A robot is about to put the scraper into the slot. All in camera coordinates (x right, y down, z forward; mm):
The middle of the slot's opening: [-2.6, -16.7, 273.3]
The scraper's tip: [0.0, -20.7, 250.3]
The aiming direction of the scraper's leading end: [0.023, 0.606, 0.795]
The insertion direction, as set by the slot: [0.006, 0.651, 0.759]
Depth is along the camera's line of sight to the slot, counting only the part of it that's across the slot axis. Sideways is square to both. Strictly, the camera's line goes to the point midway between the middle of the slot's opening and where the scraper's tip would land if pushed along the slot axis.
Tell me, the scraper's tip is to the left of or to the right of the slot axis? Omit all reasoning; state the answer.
Right

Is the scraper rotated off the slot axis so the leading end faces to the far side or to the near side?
Far side

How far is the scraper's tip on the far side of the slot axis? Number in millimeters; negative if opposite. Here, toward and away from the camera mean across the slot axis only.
-12.0

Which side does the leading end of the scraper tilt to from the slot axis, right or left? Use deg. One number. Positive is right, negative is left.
1
